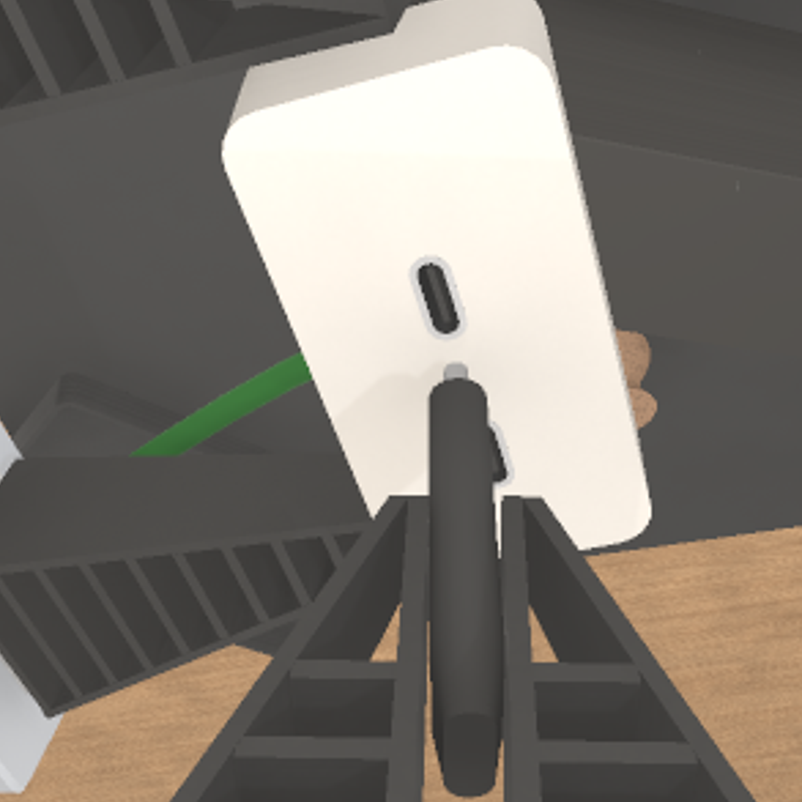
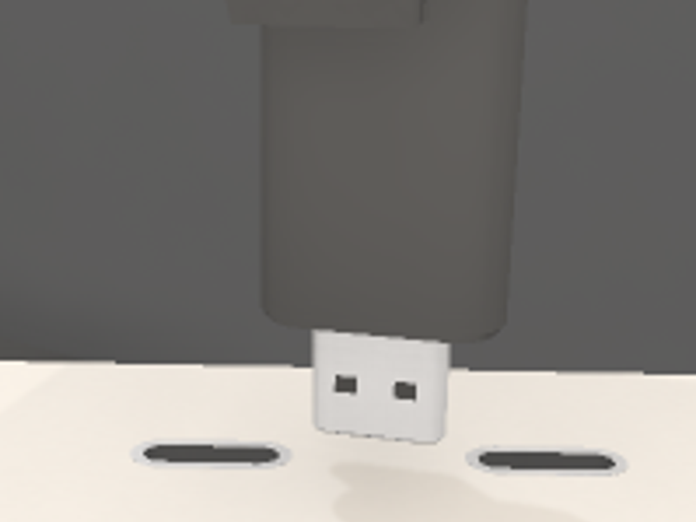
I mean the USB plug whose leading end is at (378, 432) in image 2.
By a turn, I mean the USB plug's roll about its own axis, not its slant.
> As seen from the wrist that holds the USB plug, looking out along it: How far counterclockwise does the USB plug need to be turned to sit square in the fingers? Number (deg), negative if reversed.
0
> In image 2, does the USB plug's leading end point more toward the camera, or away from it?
Away
